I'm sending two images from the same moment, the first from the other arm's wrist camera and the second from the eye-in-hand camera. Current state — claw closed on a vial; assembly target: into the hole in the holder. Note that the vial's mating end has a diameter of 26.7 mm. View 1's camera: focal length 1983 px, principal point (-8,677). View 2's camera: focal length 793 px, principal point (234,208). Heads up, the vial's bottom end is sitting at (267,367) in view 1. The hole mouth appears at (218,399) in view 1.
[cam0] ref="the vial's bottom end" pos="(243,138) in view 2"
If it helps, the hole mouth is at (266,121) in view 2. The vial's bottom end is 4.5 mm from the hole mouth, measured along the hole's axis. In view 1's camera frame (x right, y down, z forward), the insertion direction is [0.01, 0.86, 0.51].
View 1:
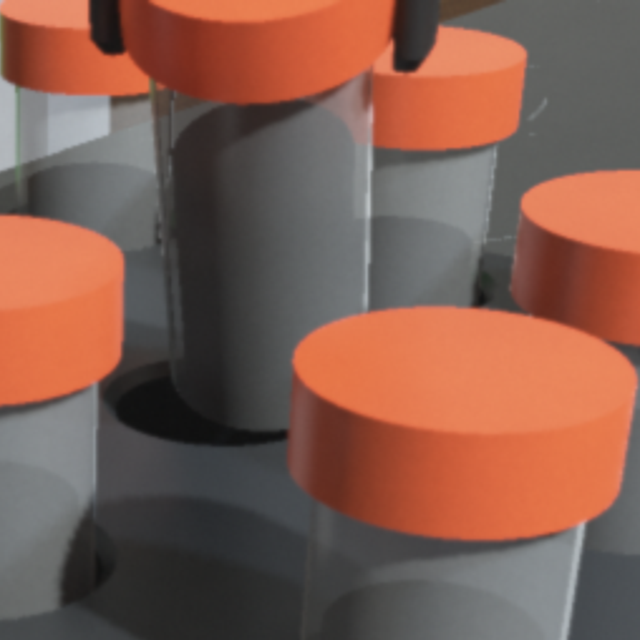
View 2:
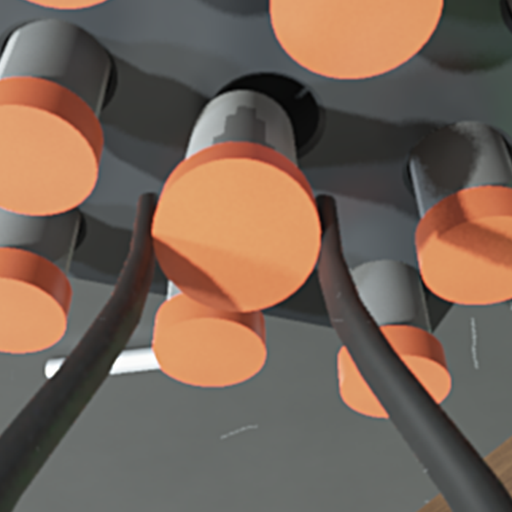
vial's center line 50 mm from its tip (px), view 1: (260,57)
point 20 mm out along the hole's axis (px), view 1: (224,261)
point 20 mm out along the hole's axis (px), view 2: (267,169)
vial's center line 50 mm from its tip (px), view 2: (238,207)
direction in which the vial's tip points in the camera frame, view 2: [0.03, -0.37, 0.93]
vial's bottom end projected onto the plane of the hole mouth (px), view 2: (243,128)
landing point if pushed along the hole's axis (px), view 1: (265,398)
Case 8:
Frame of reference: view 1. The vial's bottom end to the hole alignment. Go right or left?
left
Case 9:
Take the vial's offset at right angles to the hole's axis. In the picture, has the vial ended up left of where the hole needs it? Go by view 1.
No
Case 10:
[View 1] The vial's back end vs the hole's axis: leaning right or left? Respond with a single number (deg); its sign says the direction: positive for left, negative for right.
4
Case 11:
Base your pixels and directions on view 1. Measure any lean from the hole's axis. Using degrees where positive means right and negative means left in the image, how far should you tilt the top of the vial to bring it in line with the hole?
4°
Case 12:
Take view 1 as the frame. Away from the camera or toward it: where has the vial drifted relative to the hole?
Away from it
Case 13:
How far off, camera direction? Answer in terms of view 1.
1 mm too far from the camera.
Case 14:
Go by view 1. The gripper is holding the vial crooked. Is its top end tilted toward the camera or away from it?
toward
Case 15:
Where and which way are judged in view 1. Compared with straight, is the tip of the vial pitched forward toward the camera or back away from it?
The tip is pitched back away from the camera.
